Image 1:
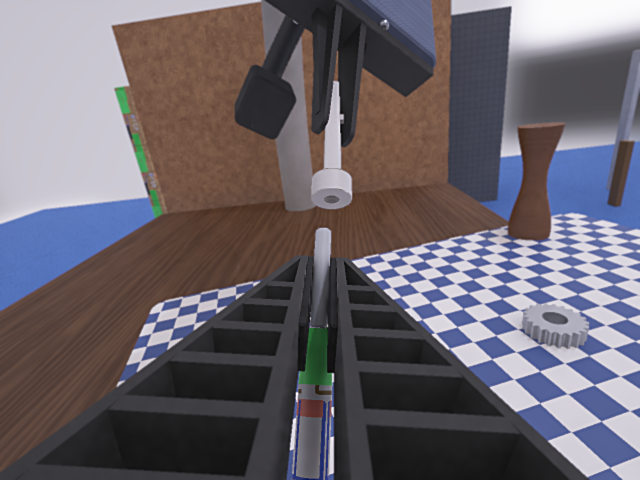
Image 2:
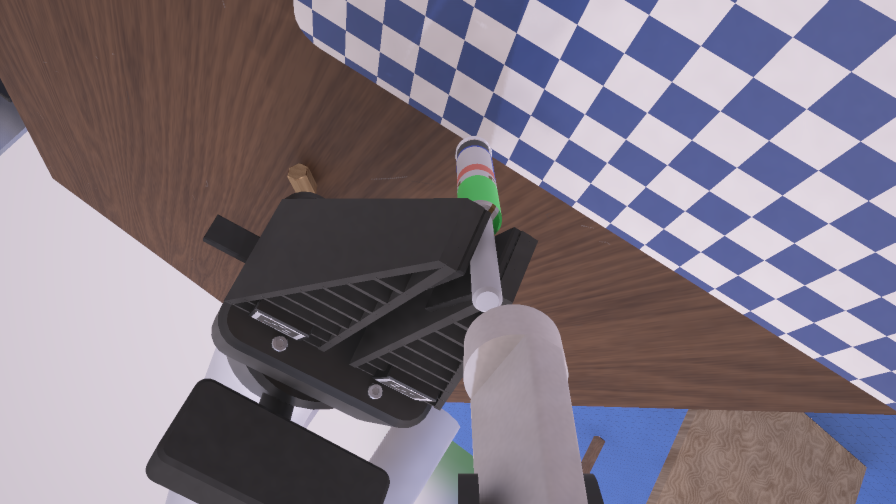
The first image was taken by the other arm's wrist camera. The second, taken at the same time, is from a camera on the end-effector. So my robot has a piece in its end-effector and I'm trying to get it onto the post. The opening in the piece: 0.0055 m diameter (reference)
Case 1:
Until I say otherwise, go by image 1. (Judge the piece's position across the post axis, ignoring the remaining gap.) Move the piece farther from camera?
No
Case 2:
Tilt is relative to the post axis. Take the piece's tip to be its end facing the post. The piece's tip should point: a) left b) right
a
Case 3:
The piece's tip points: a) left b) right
b
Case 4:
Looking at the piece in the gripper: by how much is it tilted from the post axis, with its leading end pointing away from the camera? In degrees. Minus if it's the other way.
0
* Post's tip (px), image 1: [323, 230]
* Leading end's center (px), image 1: [331, 199]
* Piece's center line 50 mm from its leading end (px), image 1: [332, 95]
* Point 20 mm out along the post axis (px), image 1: [326, 179]
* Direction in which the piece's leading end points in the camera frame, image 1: [-0.02, 0.92, -0.40]
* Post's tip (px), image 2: [487, 301]
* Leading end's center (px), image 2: [512, 344]
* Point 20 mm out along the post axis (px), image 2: [494, 376]
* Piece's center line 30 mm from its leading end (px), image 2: [528, 501]
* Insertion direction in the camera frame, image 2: [0.02, -0.46, 0.89]
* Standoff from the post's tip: 13.2 mm
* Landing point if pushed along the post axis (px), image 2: [505, 298]
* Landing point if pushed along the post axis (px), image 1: [330, 233]
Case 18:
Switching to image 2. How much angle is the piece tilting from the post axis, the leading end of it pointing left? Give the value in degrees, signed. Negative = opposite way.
-1
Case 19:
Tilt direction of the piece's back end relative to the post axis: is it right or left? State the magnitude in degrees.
Left, 1°
